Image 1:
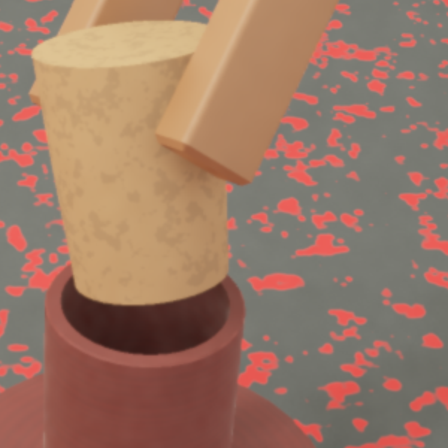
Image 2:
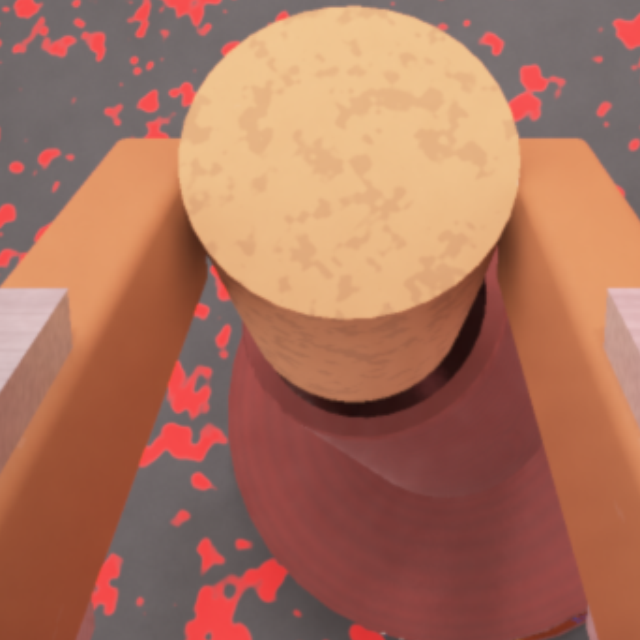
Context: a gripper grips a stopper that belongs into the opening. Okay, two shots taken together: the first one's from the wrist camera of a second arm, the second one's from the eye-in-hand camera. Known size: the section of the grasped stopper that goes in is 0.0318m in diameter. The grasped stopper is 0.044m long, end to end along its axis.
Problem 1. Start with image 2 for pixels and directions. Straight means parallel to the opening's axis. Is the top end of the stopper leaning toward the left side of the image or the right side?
Right side

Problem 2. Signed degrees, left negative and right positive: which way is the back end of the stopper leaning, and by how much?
+16.8°

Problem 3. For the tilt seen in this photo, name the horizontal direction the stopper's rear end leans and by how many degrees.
Right, 16.8°

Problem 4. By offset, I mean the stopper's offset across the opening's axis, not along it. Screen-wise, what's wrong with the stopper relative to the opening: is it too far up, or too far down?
It's too far down on the screen.
